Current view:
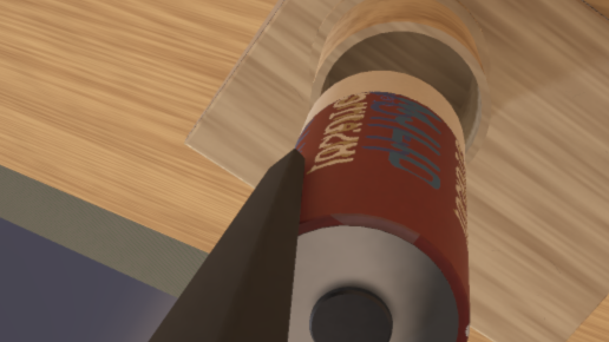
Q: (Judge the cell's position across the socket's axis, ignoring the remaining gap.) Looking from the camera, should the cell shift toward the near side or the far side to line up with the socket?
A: Near side
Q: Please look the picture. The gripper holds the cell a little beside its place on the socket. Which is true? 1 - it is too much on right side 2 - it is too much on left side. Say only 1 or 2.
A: 2
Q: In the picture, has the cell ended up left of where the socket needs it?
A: Yes
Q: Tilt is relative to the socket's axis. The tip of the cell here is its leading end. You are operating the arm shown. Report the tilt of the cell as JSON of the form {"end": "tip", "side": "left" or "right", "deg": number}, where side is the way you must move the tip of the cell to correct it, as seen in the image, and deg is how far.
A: {"end": "tip", "side": "left", "deg": 3}
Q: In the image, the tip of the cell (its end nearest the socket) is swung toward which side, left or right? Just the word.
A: right
